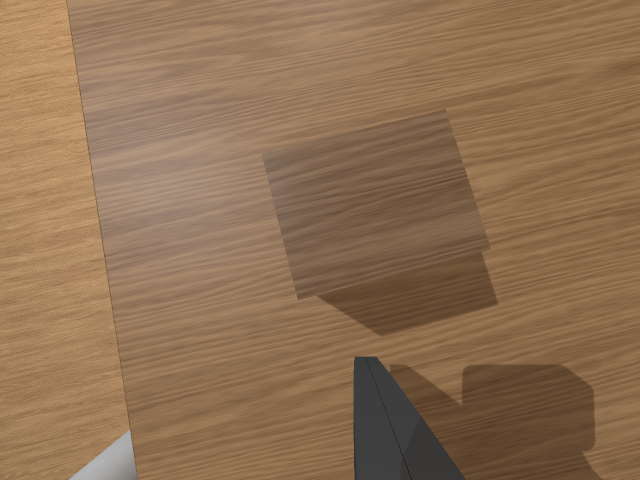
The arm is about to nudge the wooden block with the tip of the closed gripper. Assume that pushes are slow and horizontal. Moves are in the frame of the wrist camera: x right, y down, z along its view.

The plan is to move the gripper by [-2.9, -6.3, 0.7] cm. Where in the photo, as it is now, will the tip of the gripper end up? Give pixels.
[303, 224]

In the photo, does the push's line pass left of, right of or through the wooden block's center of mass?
Left of it

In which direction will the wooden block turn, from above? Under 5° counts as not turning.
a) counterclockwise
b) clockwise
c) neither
b

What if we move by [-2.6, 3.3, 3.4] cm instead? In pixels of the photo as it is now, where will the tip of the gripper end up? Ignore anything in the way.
[311, 395]
